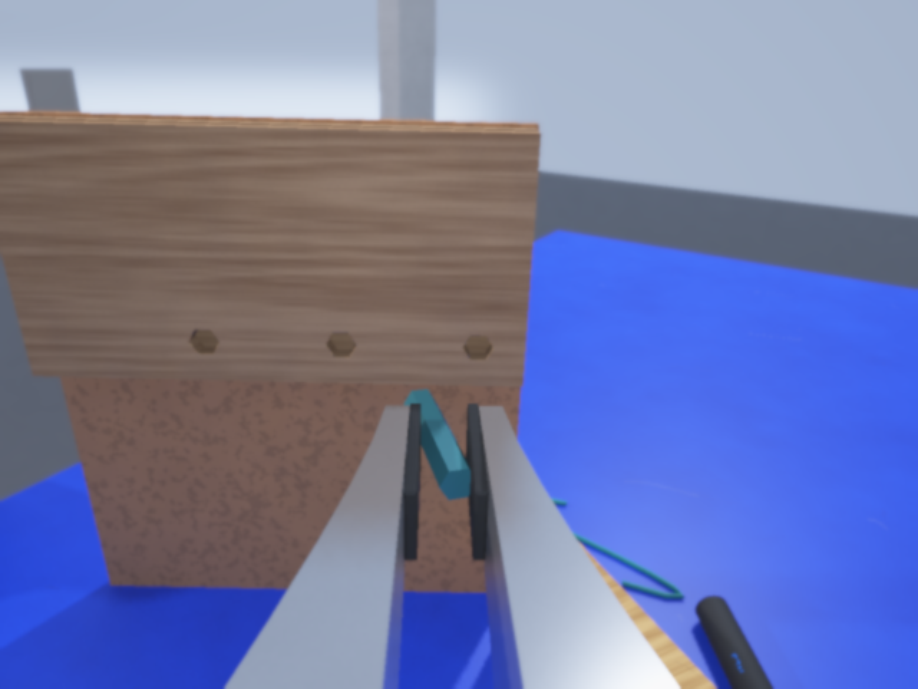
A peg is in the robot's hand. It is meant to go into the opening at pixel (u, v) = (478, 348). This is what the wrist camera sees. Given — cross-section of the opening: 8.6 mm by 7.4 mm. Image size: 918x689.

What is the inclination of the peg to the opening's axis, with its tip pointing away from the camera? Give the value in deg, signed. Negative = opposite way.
0
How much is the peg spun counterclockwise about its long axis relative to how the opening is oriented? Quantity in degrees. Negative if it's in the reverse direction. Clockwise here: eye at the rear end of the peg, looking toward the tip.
0
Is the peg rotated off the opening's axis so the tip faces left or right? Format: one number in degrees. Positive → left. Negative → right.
16
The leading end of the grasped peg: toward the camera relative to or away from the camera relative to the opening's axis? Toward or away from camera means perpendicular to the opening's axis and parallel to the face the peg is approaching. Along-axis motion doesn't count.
away
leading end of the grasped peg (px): (419, 402)
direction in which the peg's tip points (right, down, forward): [-0.27, -0.40, 0.88]
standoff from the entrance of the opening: 32 mm
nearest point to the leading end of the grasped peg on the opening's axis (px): (481, 401)
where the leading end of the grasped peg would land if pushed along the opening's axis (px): (425, 349)
